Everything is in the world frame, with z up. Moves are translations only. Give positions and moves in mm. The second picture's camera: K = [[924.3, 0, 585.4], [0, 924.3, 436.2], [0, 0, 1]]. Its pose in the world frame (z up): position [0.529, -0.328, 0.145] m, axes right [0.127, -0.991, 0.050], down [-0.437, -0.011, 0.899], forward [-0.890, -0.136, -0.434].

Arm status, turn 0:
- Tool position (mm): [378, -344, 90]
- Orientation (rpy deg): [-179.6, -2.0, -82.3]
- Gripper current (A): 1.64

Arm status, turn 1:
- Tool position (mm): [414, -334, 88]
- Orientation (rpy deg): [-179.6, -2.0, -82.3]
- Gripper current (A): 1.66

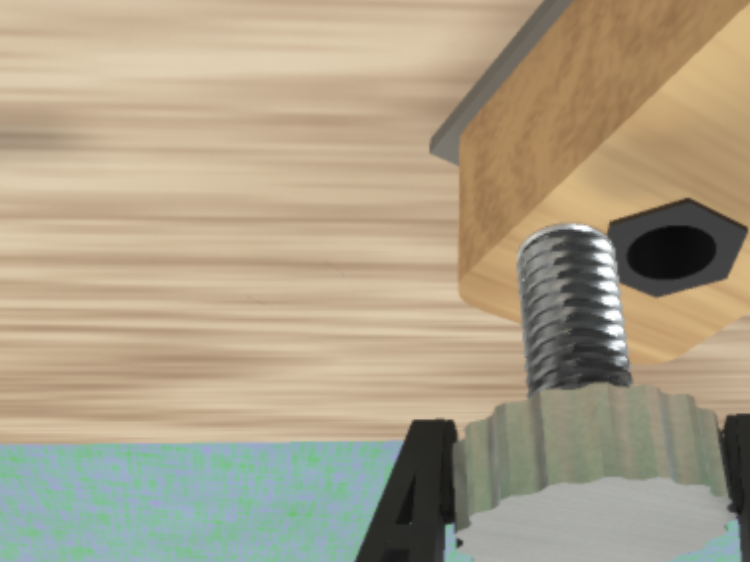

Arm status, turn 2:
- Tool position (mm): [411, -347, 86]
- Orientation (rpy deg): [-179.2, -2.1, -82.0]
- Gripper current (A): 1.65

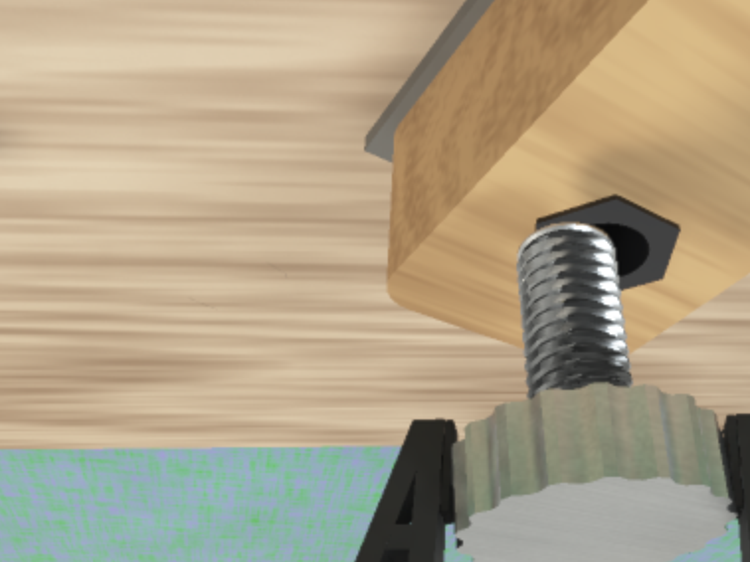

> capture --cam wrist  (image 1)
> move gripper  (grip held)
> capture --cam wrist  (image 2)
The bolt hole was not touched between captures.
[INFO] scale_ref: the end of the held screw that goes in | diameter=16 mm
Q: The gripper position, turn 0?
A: [378, -344, 90]
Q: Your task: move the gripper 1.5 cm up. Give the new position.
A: [411, -347, 101]
